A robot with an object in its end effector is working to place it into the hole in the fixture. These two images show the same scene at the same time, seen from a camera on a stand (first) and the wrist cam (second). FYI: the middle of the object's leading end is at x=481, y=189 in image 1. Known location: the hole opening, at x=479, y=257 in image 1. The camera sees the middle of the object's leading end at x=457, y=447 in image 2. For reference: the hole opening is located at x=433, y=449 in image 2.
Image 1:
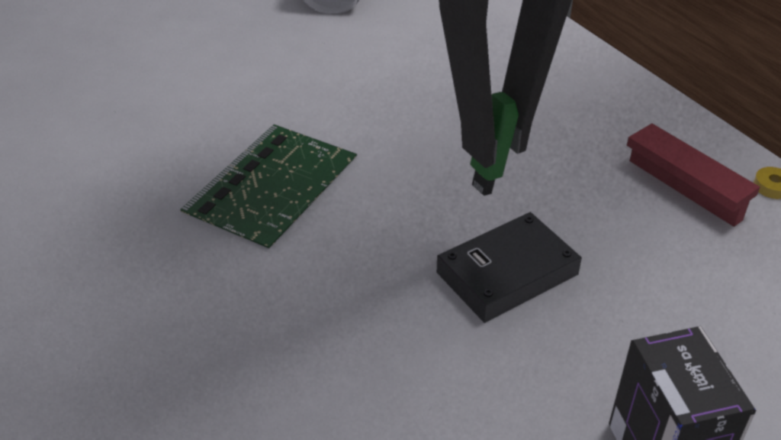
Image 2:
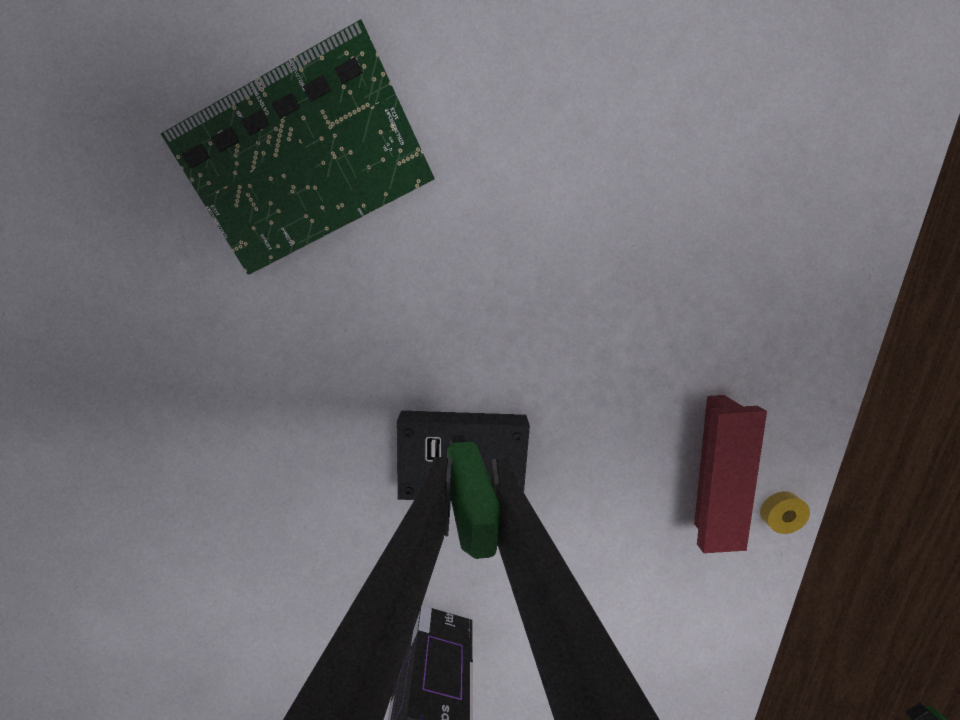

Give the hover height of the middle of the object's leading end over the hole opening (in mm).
28.2 mm
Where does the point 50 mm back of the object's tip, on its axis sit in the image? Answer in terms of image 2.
x=482, y=534
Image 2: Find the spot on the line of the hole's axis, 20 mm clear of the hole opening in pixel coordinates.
x=429, y=472
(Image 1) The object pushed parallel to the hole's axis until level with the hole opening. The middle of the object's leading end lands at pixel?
x=478, y=230
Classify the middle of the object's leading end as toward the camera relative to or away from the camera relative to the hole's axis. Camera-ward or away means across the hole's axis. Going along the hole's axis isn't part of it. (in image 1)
away
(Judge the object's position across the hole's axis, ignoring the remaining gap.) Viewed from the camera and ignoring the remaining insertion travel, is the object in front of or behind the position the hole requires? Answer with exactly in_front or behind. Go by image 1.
behind
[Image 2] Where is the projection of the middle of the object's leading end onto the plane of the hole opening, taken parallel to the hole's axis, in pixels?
x=459, y=417
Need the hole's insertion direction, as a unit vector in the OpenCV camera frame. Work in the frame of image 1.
[0.00, 0.74, 0.68]
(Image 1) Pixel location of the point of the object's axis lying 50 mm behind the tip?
x=502, y=103
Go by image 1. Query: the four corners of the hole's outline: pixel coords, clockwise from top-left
x=468, y=252, x=477, y=248, x=490, y=261, x=481, y=266
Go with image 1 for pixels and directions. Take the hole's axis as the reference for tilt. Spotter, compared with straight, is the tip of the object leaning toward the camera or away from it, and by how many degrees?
Toward the camera, 6°
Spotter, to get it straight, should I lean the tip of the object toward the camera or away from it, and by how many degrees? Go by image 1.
Away from the camera, 6°
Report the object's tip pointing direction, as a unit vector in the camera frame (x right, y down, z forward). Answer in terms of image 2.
[-0.18, -0.28, 0.94]
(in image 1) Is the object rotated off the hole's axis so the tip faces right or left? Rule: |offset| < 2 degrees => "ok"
left
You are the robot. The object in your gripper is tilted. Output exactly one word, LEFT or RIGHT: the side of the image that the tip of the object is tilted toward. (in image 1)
LEFT
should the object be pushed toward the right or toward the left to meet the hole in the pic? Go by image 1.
toward the right
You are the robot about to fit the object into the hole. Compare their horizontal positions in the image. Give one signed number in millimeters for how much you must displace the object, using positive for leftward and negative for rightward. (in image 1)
-1.8 mm
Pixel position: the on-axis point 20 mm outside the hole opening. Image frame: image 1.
x=481, y=228
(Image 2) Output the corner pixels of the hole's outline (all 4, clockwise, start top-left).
x=426, y=437, x=439, y=438, x=439, y=460, x=426, y=460
